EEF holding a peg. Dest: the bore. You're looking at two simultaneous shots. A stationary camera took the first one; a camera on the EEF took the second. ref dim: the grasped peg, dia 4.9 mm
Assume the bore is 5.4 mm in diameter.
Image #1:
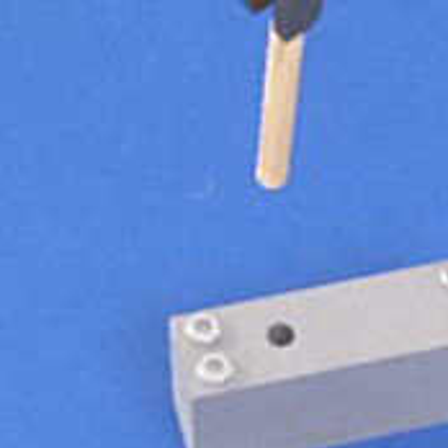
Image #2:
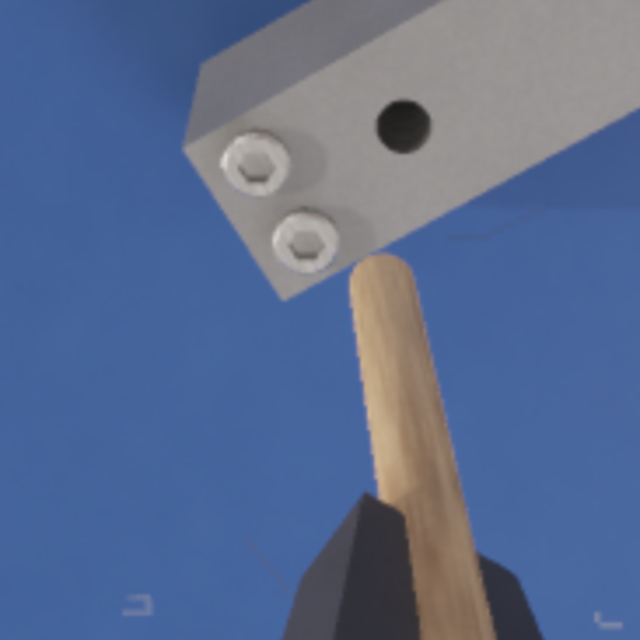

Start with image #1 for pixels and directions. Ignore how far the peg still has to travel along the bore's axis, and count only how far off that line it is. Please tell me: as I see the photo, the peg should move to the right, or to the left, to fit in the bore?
To the right
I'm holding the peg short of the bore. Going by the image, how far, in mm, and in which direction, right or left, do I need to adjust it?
2.2 mm, right
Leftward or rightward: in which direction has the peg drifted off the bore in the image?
Leftward
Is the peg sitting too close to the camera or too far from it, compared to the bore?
Too far
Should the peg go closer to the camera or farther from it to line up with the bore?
Closer
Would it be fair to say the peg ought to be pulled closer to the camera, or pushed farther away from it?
pulled
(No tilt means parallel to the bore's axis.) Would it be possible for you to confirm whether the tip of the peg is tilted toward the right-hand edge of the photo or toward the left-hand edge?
It is tilted toward the left-hand edge.
